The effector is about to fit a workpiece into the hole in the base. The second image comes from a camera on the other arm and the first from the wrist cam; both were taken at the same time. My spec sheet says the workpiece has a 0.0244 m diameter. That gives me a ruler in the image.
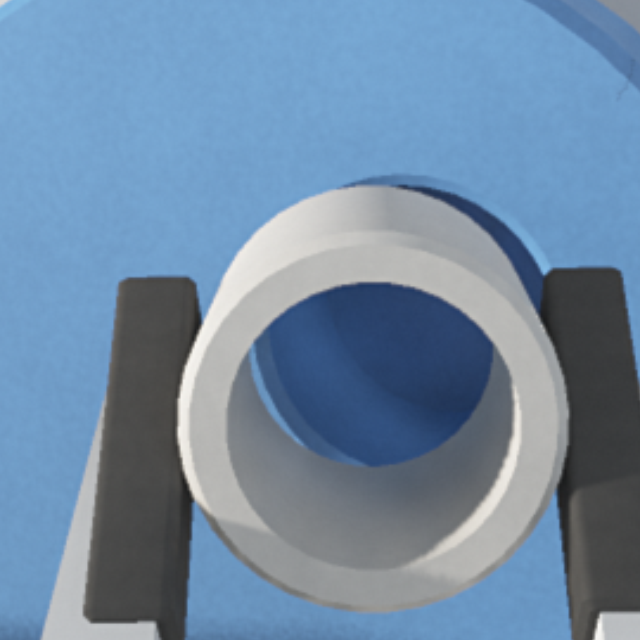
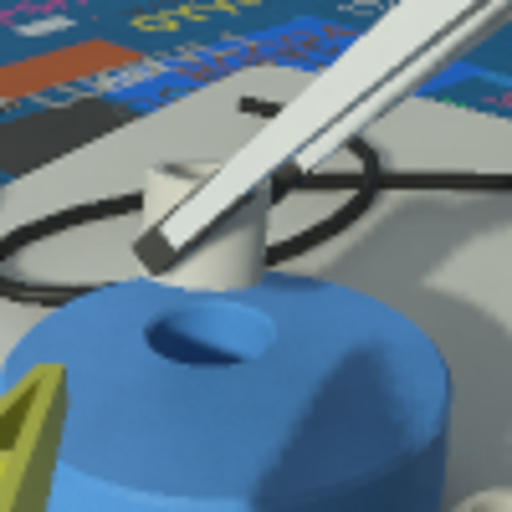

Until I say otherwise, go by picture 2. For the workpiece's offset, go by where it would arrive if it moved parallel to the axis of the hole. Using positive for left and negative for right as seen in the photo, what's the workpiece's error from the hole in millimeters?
+2 mm
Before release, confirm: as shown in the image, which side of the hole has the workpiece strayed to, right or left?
Left
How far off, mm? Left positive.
2 mm
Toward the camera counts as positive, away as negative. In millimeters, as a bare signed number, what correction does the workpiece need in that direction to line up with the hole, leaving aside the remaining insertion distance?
1
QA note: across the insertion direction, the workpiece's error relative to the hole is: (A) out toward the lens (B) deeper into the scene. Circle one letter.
B
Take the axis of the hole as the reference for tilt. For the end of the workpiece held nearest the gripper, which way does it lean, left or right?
right
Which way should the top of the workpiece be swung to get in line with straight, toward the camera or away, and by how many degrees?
Toward the camera, 13°
